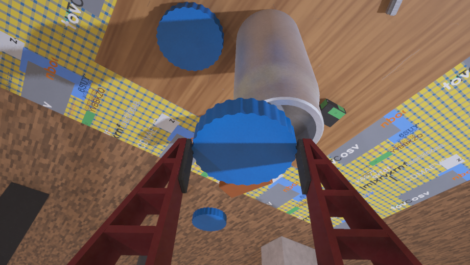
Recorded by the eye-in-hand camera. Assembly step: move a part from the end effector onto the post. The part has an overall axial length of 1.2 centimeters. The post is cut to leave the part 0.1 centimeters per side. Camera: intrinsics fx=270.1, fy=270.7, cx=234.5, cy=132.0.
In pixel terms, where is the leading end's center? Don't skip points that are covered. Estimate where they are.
[244, 138]
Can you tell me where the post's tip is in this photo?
[280, 132]
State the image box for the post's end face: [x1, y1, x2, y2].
[239, 99, 322, 160]
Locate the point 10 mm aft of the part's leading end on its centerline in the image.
[244, 151]
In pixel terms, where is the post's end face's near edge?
[280, 99]
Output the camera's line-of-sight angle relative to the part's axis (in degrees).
44
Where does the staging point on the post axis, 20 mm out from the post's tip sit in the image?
[284, 160]
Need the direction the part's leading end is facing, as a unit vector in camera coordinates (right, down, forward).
[0.03, -0.68, 0.73]
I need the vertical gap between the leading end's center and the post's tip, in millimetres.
2.3
